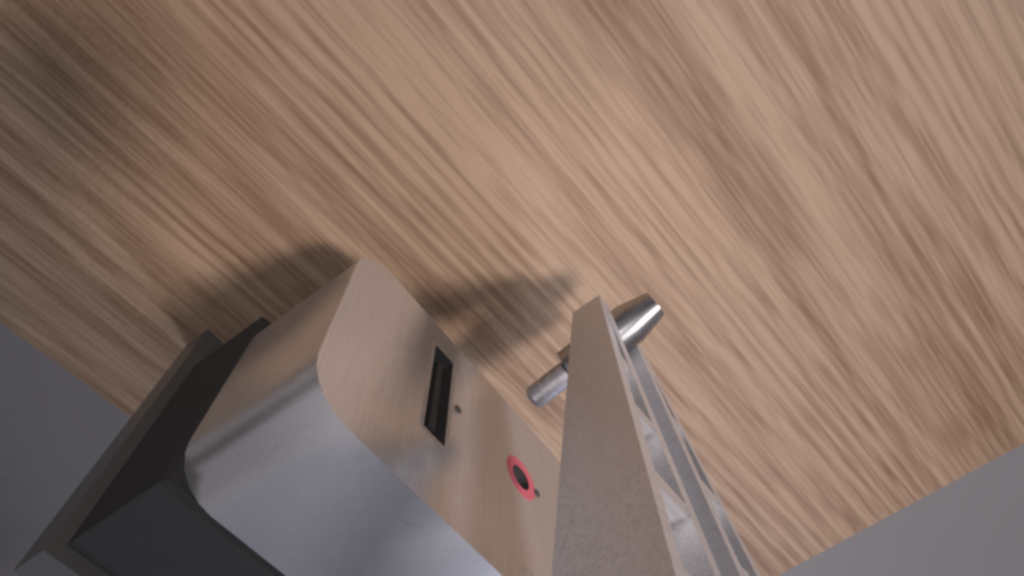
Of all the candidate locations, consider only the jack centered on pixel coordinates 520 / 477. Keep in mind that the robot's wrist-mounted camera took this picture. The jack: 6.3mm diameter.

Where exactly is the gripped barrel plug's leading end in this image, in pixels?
(531, 400)
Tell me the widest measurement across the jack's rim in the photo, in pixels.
29
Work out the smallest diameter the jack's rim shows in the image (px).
10
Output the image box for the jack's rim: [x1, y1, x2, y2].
[512, 464, 528, 490]
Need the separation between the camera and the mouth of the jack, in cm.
16.2 cm
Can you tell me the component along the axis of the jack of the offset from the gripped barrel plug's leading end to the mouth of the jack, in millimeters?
11
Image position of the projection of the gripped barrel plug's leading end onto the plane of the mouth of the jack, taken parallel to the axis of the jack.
(490, 424)
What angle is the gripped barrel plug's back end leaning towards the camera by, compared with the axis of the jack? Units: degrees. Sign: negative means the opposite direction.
-8
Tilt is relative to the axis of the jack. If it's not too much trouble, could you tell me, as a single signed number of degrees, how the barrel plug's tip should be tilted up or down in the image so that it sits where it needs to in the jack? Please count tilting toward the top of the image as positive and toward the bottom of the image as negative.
+7°
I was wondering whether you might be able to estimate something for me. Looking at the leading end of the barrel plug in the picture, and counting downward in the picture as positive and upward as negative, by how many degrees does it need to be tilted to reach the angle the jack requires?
-7°
